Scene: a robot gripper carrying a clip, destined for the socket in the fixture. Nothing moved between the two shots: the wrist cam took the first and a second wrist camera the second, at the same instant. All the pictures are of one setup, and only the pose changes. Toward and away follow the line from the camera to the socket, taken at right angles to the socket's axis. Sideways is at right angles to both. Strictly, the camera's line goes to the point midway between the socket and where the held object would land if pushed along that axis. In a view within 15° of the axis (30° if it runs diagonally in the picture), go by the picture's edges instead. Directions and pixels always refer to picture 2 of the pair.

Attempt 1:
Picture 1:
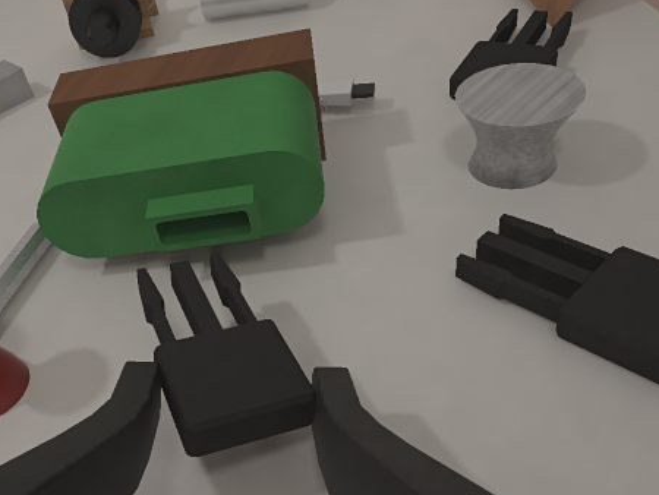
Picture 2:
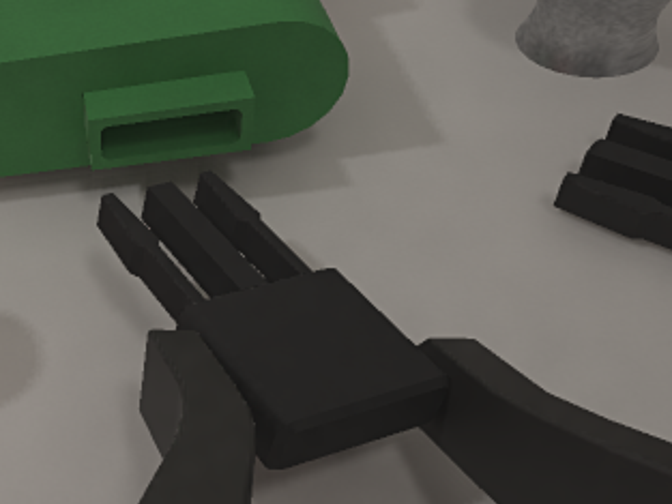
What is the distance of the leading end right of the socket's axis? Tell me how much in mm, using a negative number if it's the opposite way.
-5.0
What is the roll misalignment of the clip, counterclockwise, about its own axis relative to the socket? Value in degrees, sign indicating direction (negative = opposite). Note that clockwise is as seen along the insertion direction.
-12
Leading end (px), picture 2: [154, 198]
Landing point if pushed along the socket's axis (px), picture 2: [140, 139]
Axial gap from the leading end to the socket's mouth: 15.1 mm

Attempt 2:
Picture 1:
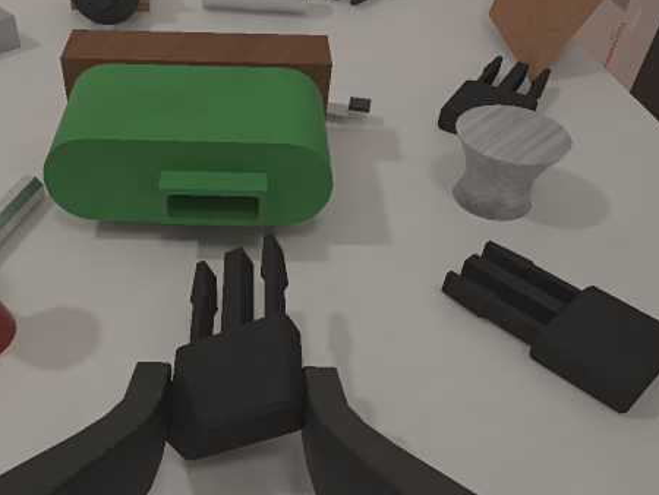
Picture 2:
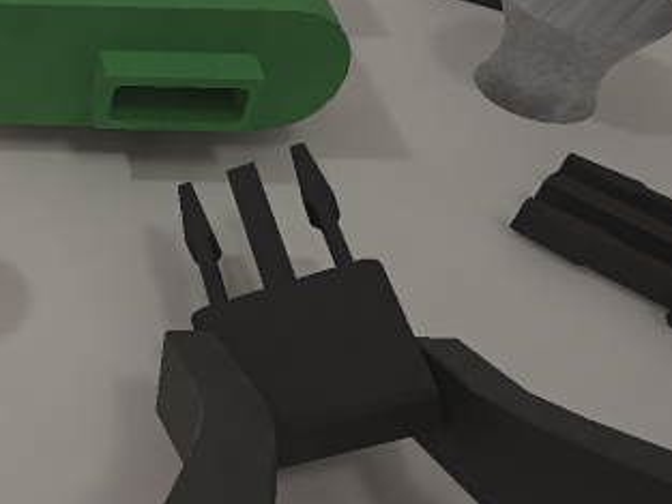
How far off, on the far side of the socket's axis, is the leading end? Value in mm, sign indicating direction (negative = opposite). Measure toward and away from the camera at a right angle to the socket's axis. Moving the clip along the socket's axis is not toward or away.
3.1
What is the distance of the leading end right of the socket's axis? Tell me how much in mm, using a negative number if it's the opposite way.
6.3
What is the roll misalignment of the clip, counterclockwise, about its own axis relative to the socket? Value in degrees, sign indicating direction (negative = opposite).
29
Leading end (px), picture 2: [244, 177]
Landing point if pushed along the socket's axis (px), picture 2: [219, 105]
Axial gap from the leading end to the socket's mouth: 19.0 mm
